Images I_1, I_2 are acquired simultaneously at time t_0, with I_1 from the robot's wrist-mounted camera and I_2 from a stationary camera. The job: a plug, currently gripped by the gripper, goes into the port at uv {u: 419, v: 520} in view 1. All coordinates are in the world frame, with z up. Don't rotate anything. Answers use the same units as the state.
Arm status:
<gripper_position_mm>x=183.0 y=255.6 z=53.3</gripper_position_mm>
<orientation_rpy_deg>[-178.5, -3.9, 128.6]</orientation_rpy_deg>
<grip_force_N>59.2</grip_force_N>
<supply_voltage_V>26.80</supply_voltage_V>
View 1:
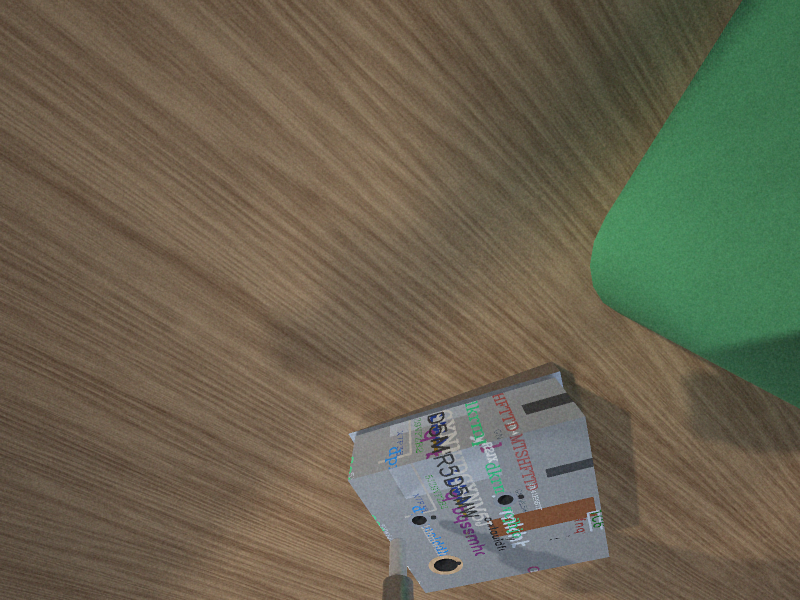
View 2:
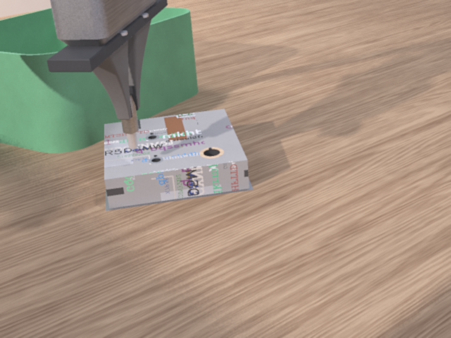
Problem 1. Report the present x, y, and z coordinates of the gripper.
x=183.0 y=255.6 z=53.3
